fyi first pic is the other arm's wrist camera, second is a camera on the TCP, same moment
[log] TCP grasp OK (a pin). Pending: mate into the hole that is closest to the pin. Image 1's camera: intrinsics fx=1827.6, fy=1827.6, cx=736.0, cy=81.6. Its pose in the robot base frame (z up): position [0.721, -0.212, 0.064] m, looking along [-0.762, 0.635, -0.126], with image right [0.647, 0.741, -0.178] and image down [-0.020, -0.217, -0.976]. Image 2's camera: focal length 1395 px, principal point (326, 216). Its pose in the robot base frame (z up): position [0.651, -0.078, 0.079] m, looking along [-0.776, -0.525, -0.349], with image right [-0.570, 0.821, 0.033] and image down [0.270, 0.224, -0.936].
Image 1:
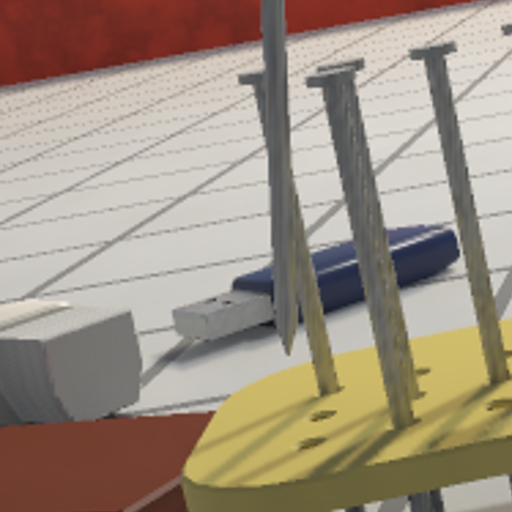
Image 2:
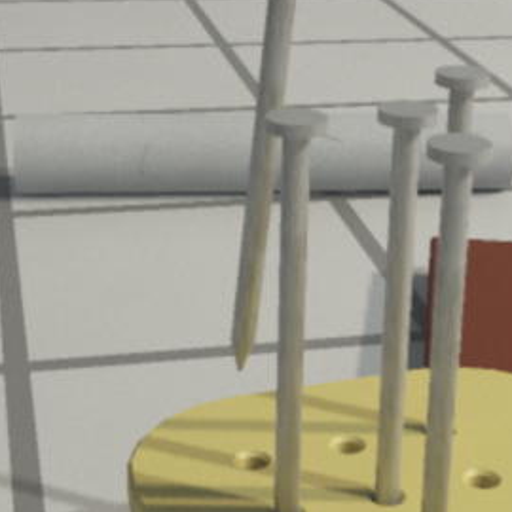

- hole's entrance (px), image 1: (308, 443)
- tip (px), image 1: (288, 355)
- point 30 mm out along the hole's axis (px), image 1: (239, 126)
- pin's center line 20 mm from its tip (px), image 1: (278, 135)
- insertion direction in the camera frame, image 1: [0.18, 0.98, 0.13]
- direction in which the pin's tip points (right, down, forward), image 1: [0.03, 1.00, 0.07]
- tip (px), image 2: (239, 371)
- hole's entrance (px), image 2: (252, 460)
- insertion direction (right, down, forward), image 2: [-0.03, 0.94, 0.35]
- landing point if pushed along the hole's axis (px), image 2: (238, 463)
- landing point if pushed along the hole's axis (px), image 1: (308, 447)
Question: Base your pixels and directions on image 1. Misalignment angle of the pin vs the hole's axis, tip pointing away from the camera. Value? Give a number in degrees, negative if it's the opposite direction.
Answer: -1
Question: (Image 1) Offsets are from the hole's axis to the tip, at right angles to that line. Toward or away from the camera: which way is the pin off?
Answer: Toward the camera
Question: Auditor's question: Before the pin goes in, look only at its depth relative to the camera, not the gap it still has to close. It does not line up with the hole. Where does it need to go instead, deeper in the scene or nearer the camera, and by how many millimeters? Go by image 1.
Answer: Deeper in the scene, 1 mm
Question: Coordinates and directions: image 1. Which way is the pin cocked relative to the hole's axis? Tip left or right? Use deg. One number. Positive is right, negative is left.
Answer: -9
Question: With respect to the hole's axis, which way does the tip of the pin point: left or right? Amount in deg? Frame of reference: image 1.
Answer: 9° left
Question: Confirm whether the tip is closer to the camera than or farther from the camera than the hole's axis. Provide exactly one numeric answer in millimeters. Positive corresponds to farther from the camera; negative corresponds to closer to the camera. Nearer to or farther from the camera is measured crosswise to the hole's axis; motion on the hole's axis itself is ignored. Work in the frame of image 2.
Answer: -1
